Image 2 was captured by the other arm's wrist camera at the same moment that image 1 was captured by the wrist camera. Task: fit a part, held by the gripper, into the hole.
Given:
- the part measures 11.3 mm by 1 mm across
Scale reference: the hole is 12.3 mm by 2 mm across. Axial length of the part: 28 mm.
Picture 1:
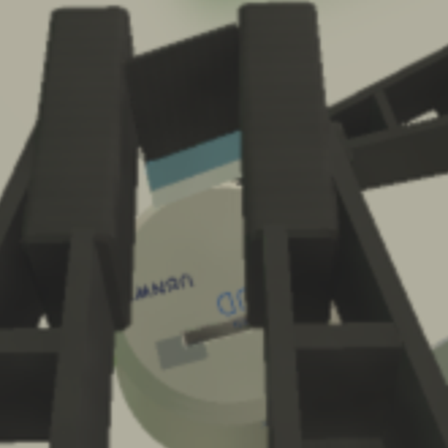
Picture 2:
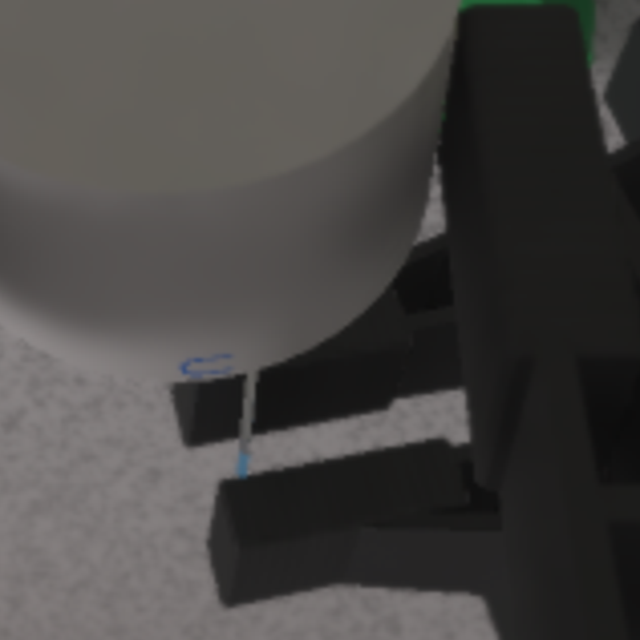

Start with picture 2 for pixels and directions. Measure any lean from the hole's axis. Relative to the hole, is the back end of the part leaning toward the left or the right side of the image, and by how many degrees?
Toward the left side, 2 degrees

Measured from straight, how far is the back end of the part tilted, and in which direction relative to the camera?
2°, away from the camera

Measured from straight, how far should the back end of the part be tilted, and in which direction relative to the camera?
2°, toward the camera

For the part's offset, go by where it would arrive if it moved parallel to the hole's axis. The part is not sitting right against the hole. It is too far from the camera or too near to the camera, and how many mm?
Too far from the camera, by 3.0 mm.

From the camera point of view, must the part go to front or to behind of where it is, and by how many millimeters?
To front, 3.0 mm
